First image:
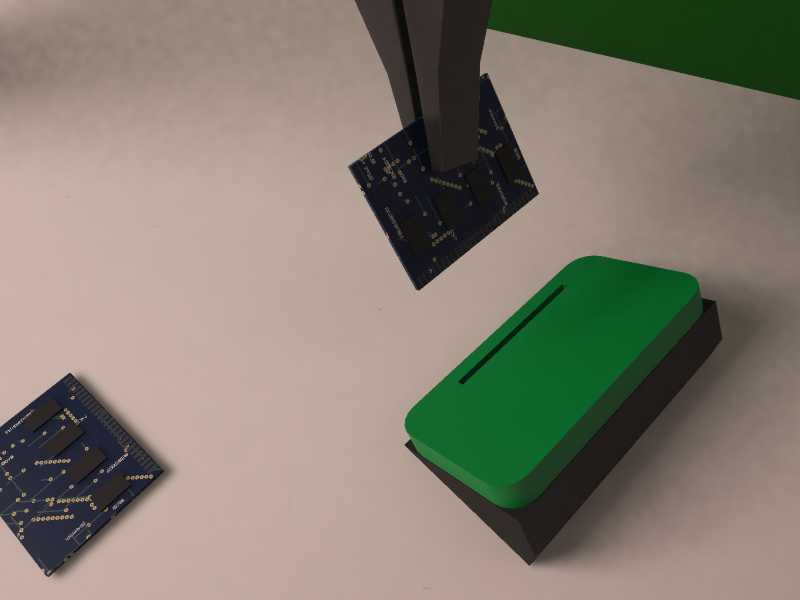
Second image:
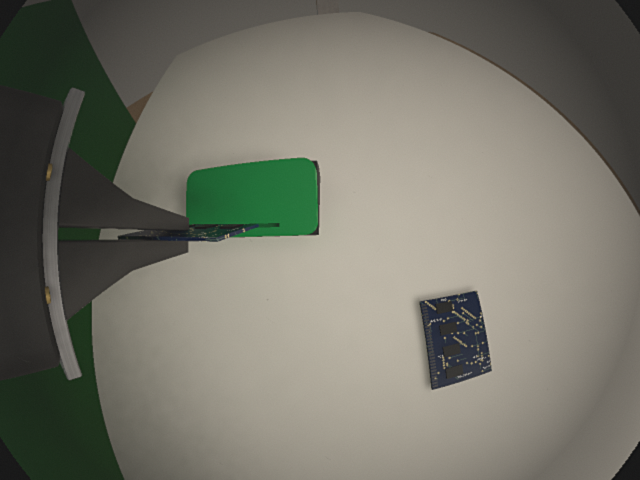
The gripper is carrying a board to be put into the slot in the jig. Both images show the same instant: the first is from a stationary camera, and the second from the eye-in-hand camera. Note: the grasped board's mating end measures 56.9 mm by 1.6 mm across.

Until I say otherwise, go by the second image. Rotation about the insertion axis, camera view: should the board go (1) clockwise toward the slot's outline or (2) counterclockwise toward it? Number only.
2
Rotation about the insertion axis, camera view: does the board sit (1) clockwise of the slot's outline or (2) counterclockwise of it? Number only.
1
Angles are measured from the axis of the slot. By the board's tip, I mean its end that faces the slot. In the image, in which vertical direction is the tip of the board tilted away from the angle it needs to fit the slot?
Up
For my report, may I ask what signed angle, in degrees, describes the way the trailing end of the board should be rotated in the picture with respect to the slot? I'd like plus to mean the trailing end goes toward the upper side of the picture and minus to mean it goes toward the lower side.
+7°
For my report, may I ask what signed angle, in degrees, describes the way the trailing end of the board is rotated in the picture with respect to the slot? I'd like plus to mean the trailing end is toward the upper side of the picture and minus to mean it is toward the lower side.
-7°
